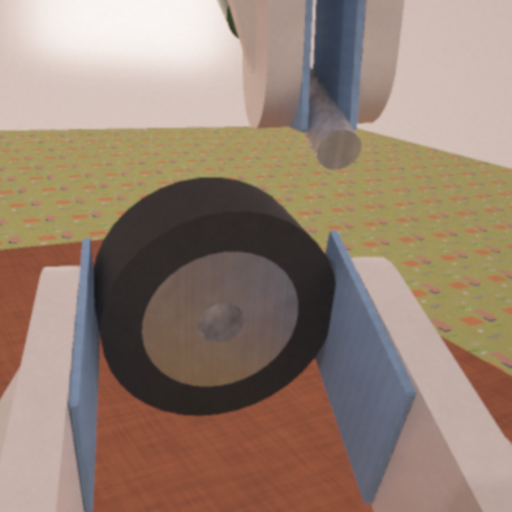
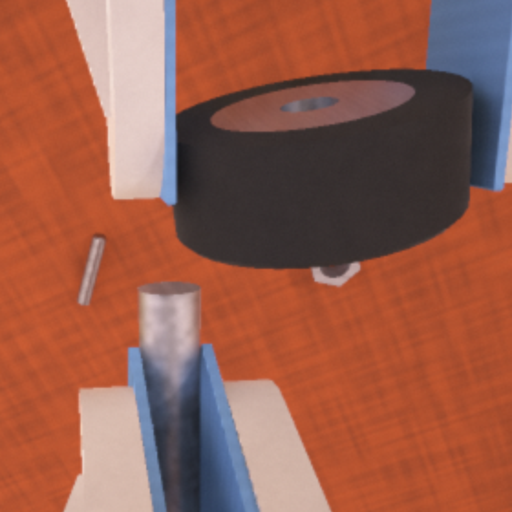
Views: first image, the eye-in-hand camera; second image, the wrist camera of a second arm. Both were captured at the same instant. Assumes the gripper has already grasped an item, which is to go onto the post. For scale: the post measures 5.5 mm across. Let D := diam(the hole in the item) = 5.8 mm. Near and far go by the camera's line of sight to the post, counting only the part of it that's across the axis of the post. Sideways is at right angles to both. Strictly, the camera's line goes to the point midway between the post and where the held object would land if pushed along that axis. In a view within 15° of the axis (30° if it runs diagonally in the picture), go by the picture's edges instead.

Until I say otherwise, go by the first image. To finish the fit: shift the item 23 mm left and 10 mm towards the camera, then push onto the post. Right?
No. That move goes the wrong way. Swing the item's back end 11.2° left and 5.7° away from the camera, pivoting on its leading end. Shift the item 23 mm right and 10 mm towards the camera. Then guide it straight on.
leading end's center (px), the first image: (197,276)
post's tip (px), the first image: (339,150)
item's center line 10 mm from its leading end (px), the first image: (217,315)
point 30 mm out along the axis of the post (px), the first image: (436,312)
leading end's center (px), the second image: (316,217)
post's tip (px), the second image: (169,288)
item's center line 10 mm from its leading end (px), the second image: (310,122)
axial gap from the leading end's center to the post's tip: 3 mm
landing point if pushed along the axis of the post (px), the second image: (314,247)
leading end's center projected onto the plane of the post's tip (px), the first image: (195,261)
